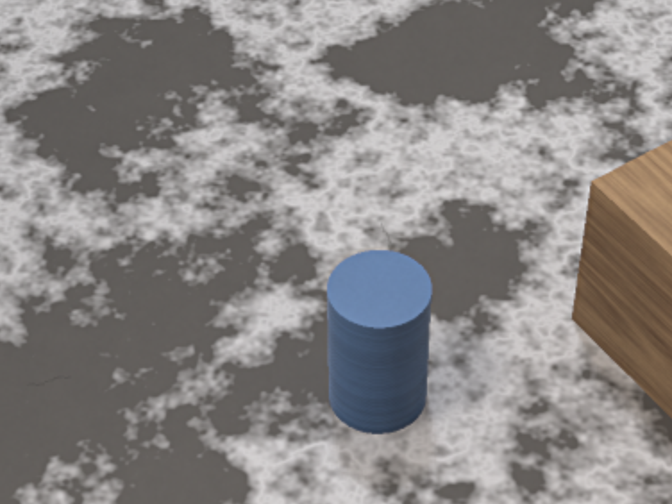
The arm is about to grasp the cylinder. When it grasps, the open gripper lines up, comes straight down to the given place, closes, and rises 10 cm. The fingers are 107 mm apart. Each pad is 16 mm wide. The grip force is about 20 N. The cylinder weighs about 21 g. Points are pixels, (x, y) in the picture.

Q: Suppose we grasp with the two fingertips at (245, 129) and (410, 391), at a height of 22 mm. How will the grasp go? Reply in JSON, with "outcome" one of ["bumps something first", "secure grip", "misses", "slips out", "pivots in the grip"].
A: {"outcome": "secure grip"}
